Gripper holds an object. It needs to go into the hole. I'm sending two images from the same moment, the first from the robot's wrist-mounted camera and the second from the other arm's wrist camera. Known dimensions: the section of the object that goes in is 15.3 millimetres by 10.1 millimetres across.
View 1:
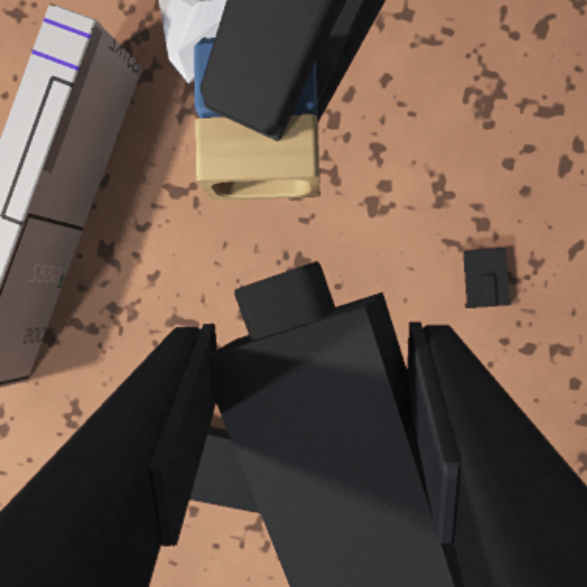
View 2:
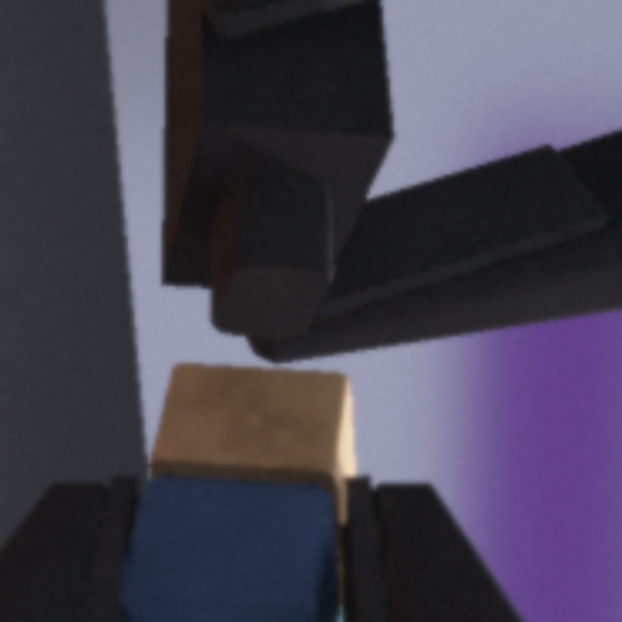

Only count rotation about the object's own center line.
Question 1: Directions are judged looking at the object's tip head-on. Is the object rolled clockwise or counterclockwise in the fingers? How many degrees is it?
clockwise, 15 degrees
